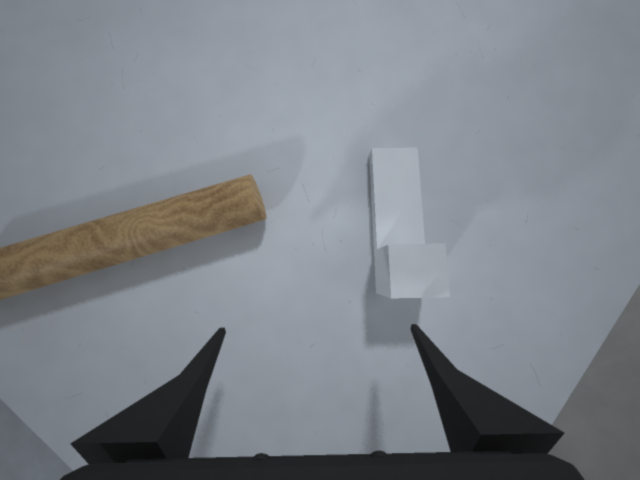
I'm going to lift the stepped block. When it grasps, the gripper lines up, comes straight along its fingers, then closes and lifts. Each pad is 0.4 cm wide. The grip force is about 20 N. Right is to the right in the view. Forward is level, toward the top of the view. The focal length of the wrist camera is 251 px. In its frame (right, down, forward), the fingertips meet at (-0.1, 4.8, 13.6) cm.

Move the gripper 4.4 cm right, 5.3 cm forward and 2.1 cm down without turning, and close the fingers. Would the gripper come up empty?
No

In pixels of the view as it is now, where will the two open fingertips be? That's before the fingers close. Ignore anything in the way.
(309, 237) and (463, 235)

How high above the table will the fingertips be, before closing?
2.9 cm
